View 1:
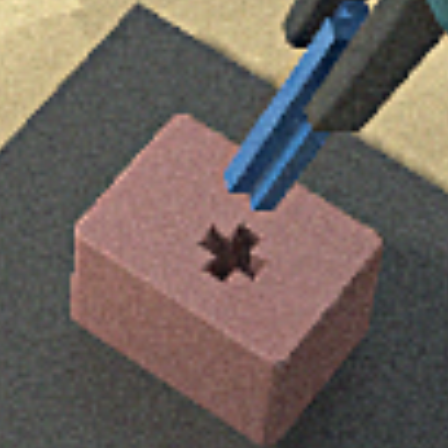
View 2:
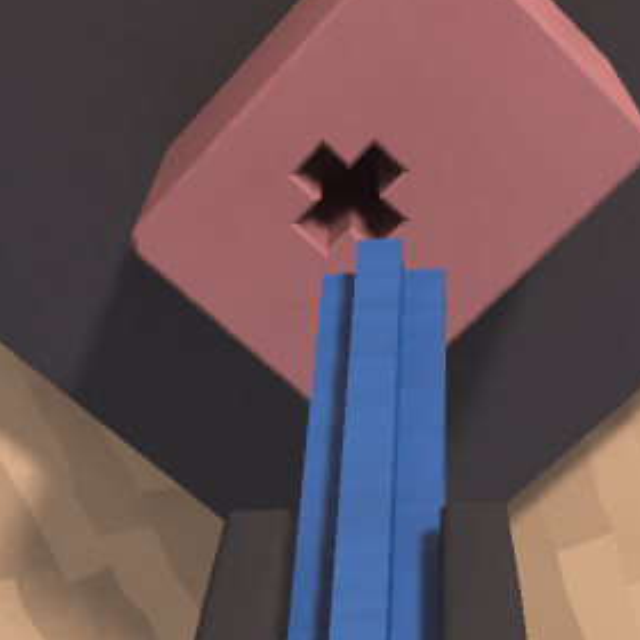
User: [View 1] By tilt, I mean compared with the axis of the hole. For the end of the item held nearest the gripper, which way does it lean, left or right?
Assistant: right

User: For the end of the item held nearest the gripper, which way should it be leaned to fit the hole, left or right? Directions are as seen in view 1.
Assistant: left

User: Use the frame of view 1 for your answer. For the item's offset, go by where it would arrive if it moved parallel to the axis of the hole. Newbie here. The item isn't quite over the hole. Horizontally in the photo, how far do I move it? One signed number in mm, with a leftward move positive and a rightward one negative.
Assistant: +3 mm

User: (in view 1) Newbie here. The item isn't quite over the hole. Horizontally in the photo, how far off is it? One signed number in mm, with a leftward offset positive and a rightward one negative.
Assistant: -3 mm

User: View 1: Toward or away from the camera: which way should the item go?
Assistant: Toward the camera
